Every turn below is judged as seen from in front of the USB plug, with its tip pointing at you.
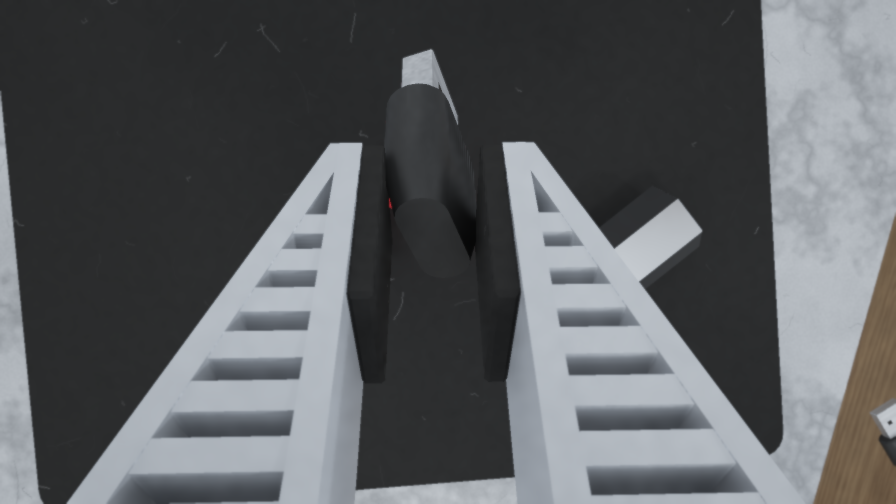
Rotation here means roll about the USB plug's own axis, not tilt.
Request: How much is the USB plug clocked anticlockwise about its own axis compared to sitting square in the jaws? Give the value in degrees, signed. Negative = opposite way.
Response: -18
